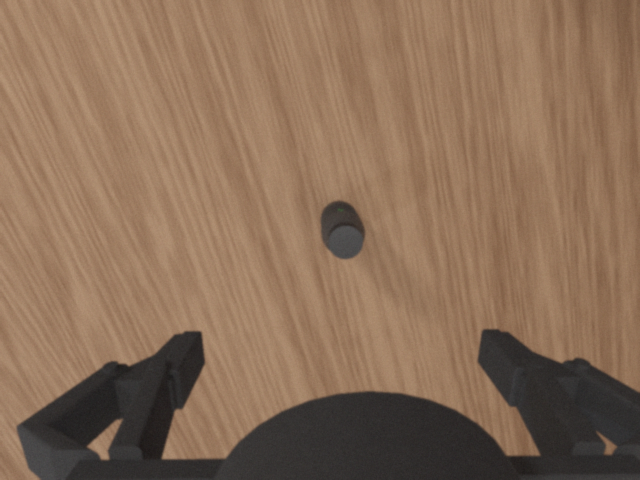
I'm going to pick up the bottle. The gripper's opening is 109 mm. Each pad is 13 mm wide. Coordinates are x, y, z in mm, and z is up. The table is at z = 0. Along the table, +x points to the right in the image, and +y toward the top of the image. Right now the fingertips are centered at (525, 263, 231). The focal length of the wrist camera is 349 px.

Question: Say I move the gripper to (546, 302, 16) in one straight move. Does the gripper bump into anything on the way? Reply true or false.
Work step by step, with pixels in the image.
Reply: Path of the gripper's tip: (342, 346) to (348, 180)
Height above the table: 231 mm to 16 mm
After 212 mm, the body of the gripper hits the bottle at (350, 226).
Answer: true
